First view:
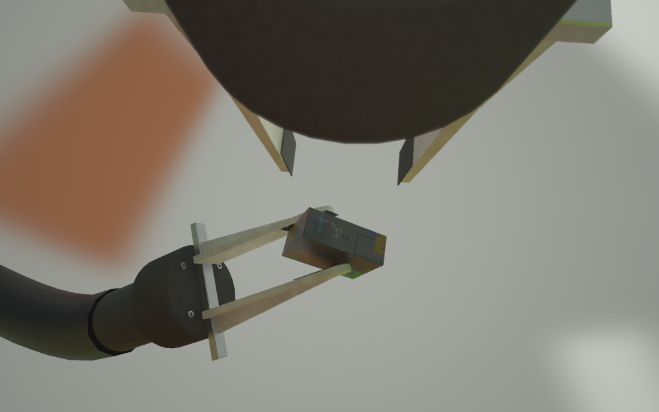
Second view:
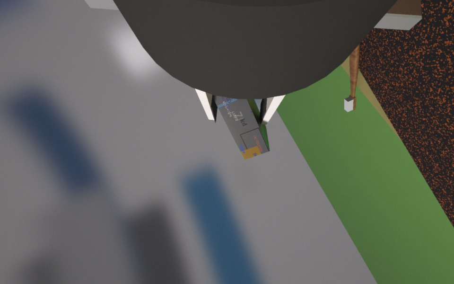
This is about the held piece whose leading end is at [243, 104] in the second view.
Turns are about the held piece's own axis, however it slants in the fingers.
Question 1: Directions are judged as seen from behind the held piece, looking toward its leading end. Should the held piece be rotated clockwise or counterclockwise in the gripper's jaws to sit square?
clockwise
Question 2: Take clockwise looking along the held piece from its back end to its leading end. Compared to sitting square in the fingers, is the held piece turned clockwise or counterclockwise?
counterclockwise
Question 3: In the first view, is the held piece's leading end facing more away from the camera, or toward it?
toward
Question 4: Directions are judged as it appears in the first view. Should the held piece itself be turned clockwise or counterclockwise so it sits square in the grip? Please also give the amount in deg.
counterclockwise, 29°
